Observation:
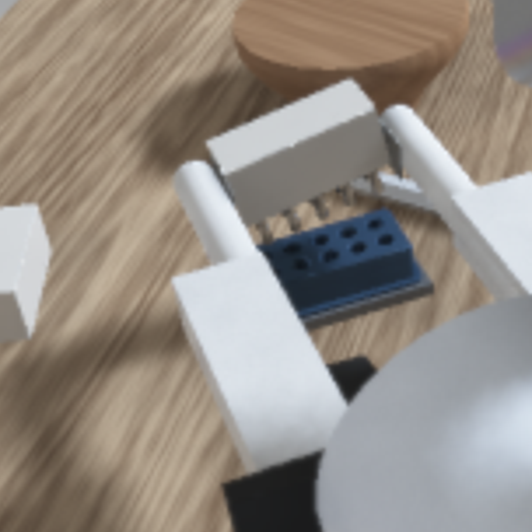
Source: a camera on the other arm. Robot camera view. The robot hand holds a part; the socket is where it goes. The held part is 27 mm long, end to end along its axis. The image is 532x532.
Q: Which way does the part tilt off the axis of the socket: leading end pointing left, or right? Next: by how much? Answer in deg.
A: right, 9 degrees

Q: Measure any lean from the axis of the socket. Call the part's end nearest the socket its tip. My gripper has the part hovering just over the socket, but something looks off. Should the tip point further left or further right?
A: Further left.

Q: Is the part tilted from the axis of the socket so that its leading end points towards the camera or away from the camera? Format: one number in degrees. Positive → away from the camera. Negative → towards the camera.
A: 3

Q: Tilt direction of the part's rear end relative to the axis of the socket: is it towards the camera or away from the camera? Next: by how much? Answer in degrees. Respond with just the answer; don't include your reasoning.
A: towards, 3 degrees

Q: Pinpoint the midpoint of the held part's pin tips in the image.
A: x=318, y=208

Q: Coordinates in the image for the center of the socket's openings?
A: x=324, y=247

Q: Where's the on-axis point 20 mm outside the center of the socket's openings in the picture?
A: x=315, y=185

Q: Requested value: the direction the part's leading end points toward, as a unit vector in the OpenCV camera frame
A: [0.23, 0.68, 0.70]

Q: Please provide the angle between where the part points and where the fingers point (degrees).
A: 90 degrees

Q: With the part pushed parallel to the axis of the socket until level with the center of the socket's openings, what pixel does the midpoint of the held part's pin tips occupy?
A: x=324, y=247

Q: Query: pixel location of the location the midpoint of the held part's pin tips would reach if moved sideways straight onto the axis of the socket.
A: x=318, y=208
